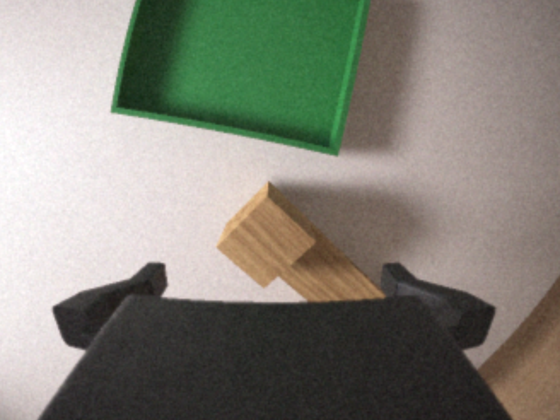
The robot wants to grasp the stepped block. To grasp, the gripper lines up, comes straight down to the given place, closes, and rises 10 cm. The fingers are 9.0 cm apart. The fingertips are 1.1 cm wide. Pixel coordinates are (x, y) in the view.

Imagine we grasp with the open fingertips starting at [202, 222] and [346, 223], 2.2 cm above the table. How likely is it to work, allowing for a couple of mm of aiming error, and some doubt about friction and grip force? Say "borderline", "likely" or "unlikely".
borderline
